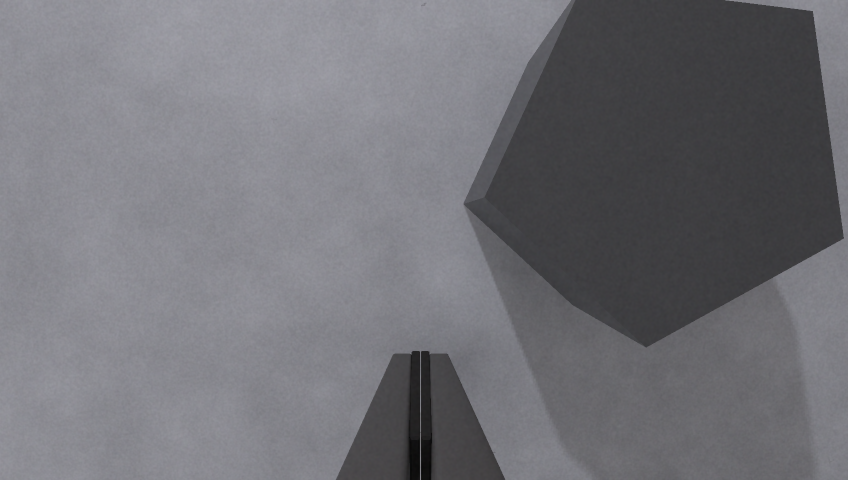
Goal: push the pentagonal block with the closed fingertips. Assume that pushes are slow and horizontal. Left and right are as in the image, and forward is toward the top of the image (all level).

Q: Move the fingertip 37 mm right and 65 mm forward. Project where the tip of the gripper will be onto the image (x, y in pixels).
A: [553, 138]

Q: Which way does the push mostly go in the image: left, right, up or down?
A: up

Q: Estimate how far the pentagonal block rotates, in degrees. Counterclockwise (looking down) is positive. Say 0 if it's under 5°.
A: -24
